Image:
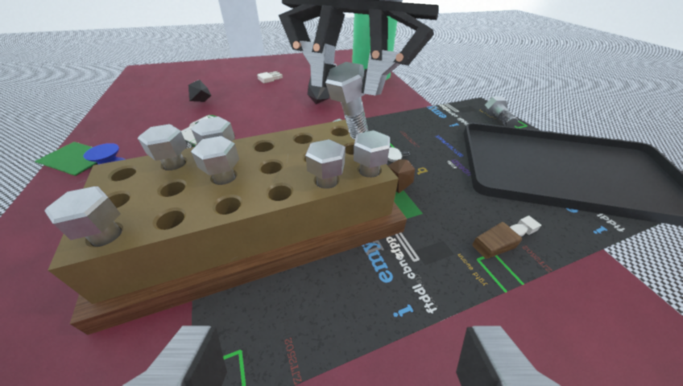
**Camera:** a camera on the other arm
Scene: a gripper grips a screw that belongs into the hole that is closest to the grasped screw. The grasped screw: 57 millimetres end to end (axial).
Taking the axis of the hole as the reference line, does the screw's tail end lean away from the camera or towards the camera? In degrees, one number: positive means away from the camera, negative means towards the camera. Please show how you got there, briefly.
If it were straight, the screw would be seen about 60° from end-on
It's seen about 49° from end-on
Its tail end leans 60 - 49 = 11° towards the camera, so its lower end points away from the camera
Answer: -11
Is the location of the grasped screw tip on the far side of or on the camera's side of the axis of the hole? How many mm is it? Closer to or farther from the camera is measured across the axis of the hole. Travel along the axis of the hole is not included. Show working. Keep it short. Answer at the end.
Lower end at x=359, y=133, hole at x=353, y=148
Gap along the axis ≈ 12.8 mm
Pushed straight in, it lands at x=358, y=146
Its miss has a component of 2.3 px away from the camera
Scale that way ≈ 0.64 px/mm
Offset = 2.3 / 0.64 = 3.6 mm
Answer: 3.6 mm to the far side
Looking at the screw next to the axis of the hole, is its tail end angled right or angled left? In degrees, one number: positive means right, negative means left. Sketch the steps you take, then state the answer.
Lower end at x=359, y=133
50 mm back along its center line: x=346, y=80
If it were straight, that would be at x=363, y=72
The difference has a component of 16.5 px left
At about 1.4 px/mm, that's 16.5 / 1.4 = 11.8 mm
Its tail end leans asin(11.8 / 50) = 14° that way, so its lower end points right
Answer: -14
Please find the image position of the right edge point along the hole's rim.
x=362, y=149
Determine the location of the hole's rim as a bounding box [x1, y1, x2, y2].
[343, 143, 362, 154]
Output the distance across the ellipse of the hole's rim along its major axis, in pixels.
19
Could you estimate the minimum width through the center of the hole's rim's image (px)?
11
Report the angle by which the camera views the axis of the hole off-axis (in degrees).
57
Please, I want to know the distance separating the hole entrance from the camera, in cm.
24.2 cm
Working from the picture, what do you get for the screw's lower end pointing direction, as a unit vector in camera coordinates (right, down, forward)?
[0.24, 0.58, 0.78]
